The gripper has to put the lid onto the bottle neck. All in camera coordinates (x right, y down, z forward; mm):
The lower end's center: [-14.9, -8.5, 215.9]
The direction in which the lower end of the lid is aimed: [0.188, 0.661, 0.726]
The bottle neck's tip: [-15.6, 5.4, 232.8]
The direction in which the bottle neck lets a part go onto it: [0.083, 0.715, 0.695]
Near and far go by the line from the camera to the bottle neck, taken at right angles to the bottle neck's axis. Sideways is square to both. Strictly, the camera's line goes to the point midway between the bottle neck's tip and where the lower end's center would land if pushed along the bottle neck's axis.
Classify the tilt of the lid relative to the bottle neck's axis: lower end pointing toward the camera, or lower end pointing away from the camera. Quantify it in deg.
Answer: 2° away

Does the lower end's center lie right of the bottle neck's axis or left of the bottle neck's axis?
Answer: Right

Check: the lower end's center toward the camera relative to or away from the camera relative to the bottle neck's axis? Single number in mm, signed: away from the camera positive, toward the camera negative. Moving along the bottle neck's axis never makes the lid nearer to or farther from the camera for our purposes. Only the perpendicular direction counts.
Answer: -3

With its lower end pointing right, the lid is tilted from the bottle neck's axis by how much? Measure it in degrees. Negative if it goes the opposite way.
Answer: 7
